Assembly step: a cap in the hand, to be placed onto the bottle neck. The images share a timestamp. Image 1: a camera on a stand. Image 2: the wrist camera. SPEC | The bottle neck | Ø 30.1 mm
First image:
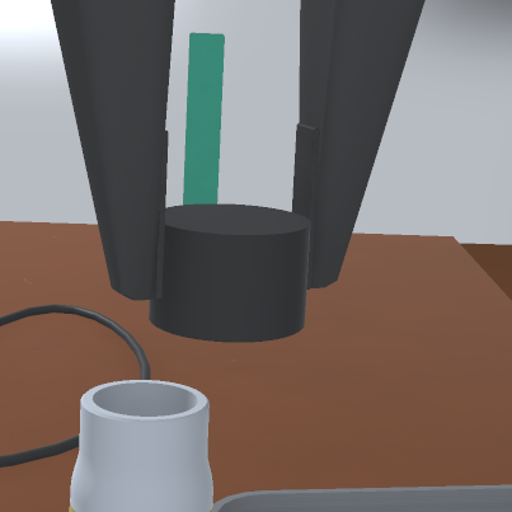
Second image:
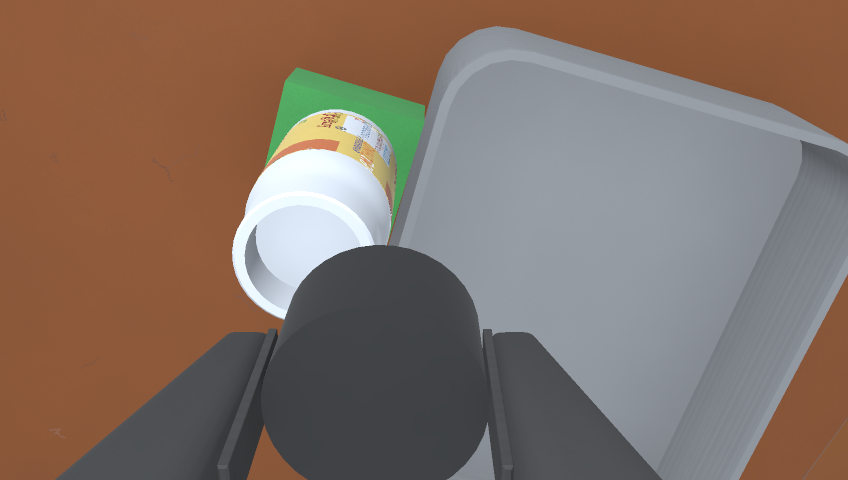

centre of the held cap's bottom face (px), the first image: (226, 321)
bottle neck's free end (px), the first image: (145, 399)
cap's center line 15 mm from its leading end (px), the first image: (229, 258)
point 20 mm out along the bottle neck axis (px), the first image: (148, 316)
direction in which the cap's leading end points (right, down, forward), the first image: [-0.05, 0.98, 0.19]
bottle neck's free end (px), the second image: (304, 261)
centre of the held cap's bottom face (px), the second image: (382, 333)
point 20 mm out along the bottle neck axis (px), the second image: (288, 305)
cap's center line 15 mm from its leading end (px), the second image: (378, 376)
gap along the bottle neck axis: 19.3 mm
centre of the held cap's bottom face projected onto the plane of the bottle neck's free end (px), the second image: (387, 288)
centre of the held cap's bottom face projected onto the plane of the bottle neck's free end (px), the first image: (223, 400)
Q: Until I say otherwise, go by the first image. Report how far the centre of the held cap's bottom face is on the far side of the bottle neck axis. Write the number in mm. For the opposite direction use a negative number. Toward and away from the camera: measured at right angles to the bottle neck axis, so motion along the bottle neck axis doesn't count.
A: +1.2
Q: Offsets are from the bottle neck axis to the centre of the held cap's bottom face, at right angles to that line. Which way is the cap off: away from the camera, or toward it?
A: away
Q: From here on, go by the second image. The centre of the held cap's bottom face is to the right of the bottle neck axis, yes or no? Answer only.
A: yes
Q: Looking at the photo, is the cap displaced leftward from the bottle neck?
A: No
